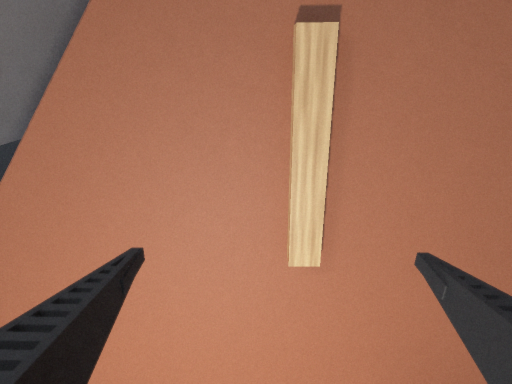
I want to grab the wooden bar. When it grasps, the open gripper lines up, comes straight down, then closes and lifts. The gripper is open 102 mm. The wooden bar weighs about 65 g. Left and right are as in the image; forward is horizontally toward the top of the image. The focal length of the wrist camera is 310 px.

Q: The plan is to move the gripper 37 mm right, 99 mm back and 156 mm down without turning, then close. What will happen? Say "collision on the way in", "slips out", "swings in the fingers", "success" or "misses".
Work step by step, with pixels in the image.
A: Open fingertips: [251, 251] and [357, 253]
Their height above the table: 9 mm
Way in: clear.
The fingers overlap it by 9 mm from their tips.
Width at the pads: 29 mm
Once gripped, the pads press on it head-on.
Weight: about 65 g
Center of mass: [308, 159], 92 mm horizontally from the middle of where it's gripped
The pads can hold that.
Answer: success

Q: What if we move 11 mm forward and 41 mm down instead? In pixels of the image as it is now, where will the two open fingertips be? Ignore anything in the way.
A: [169, 187] and [379, 191]

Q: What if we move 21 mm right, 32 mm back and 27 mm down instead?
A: [213, 278] and [418, 281]

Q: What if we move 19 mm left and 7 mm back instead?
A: [96, 269] and [361, 274]

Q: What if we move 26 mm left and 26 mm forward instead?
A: [59, 189] and [354, 195]
